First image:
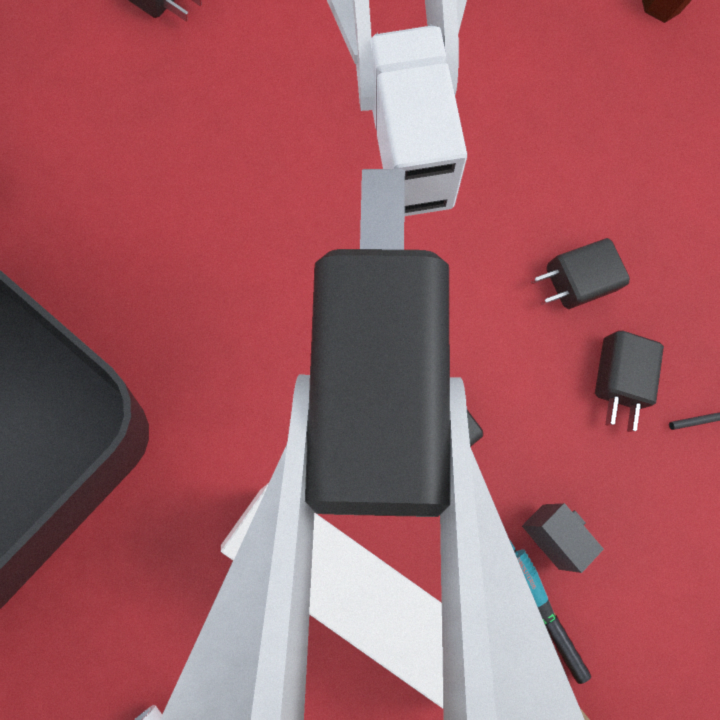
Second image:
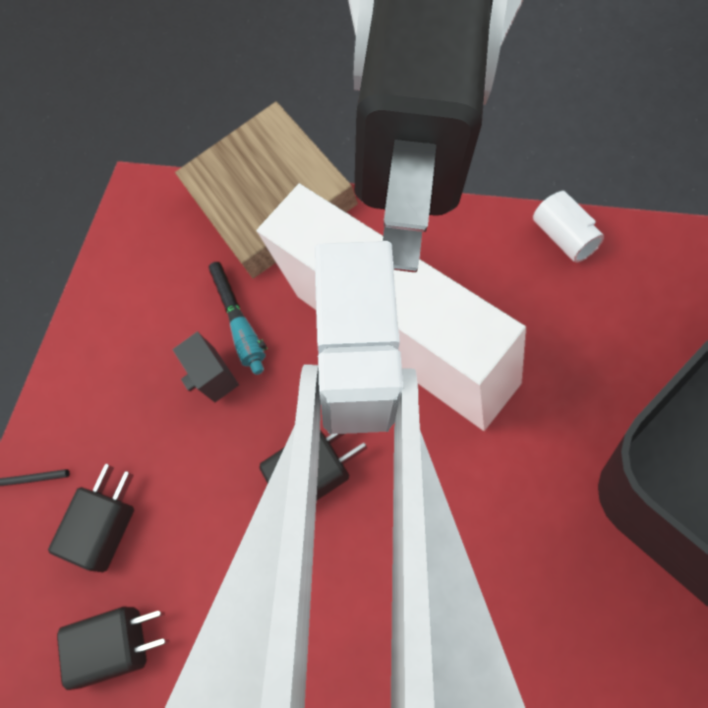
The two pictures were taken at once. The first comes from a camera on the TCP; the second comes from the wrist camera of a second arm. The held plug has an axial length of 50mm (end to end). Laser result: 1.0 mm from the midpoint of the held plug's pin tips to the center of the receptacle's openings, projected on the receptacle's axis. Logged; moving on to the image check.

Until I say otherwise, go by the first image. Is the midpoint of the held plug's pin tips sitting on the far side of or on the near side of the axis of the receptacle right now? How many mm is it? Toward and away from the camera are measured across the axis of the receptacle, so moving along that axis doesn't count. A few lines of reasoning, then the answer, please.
The first image: leading end at (383, 189), receptacle at (426, 190)
The second image: leading end at (401, 250), receptacle at (352, 272)
Let g be the gap along the axis, d the offset away from the first image's camera, and s the offset to the right in the first image
s ≈ -6.9 mm
In the first image it looks -1.5 mm out along the axis: 0.91 g + 0.42 d + 0.01 s = -1.5
In the second image it looks 2.9 mm out along the axis: 0.88 g - 0.47 d + 0.08 s = 2.9
Solving: g = 1.0 mm, d = -5.5 mm
Answer: Near side, 5.5 mm

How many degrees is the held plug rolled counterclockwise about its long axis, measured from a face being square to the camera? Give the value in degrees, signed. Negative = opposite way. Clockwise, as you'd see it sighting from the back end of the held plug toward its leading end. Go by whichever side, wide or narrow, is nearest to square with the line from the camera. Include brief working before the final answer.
Across its leading end, its midline runs from (363, 189) to (403, 190)
Square to the camera, that would run from (363, 189) to (403, 190)
So it's rolled about 0°
Answer: 0

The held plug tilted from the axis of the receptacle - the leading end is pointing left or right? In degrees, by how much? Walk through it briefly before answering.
Leading end at (383, 189)
50 mm back along its center line: (377, 515)
If it were straight, that would be at (440, 510)
The difference has a component of 62.6 px left
At about 7.03 px/mm, that's 62.6 / 7.03 = 8.9 mm
Its back end leans asin(8.9 / 50) = 10° that way, so its leading end points right
Answer: Right, 10°

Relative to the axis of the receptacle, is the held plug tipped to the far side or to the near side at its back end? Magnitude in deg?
Near side, 2°
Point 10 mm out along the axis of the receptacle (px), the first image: (438, 246)
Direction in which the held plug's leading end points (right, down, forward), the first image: [0.02, -0.97, 0.22]
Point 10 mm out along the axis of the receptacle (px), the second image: (349, 218)
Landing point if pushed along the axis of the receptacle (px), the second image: (401, 255)
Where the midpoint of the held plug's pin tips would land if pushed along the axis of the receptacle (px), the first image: (382, 184)
